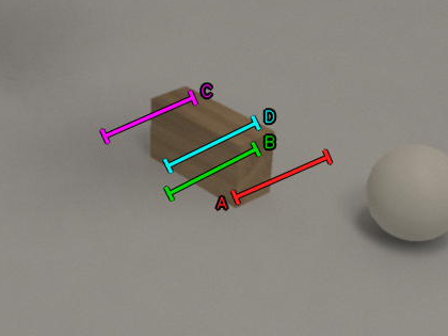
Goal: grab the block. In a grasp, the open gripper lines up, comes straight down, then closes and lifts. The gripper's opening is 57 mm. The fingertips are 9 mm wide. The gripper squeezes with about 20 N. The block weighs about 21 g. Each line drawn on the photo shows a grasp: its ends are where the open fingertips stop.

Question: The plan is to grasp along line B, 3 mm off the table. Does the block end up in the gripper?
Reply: Yes
